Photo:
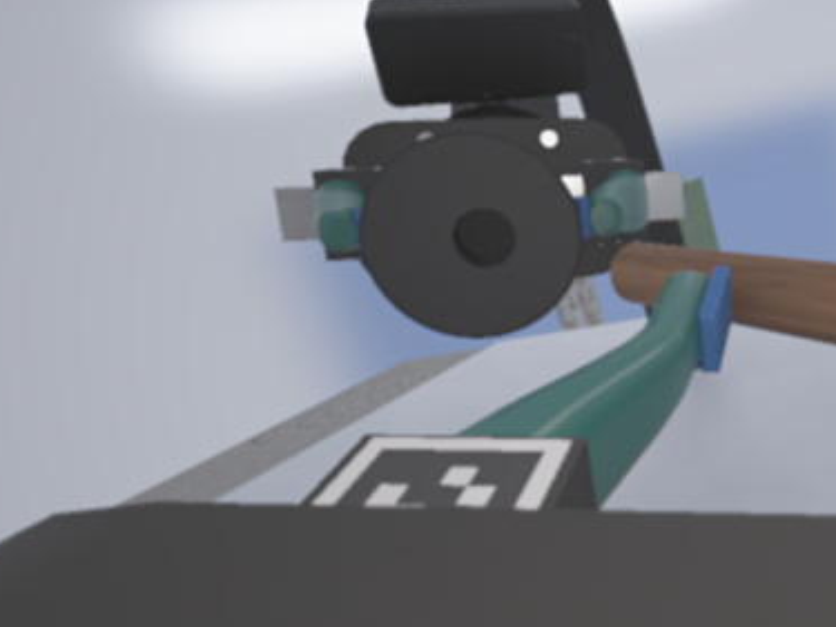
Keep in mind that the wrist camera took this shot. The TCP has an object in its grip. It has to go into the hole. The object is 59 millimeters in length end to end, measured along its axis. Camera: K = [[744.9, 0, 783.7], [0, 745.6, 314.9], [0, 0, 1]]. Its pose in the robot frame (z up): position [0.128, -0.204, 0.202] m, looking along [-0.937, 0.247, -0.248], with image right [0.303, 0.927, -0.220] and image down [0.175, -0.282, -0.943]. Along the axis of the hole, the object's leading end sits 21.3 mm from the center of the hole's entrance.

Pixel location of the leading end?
(637, 272)

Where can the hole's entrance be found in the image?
(484, 238)

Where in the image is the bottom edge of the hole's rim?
(486, 267)

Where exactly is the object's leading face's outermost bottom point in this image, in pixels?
(638, 302)

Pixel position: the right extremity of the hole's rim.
(516, 237)

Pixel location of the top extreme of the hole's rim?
(481, 208)

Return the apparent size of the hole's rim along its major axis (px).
65

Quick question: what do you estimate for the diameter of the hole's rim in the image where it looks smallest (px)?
59

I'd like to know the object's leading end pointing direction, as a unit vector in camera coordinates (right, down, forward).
[-0.68, -0.12, 0.72]

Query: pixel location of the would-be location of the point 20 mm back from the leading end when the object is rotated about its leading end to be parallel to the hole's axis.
(654, 291)

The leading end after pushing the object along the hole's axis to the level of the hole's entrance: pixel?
(623, 258)

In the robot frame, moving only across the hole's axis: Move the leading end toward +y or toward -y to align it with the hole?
-y

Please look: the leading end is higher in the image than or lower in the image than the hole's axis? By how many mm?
5 mm lower

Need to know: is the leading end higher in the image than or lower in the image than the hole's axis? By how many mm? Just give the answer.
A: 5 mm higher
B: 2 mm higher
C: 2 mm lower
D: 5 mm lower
D

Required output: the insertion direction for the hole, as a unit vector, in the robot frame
[-1.00, -0.01, 0.03]

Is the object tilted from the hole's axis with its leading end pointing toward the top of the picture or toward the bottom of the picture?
Down

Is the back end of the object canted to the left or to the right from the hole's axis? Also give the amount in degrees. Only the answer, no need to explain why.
24° right

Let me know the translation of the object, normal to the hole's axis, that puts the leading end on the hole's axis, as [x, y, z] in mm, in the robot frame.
[0.6, -24.8, 10.9]

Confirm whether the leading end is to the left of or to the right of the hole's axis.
Right

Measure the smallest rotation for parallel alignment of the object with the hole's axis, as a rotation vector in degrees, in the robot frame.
[-1, -4, -24]

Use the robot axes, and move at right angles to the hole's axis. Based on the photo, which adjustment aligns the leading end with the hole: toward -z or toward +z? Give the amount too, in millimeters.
11 mm +z
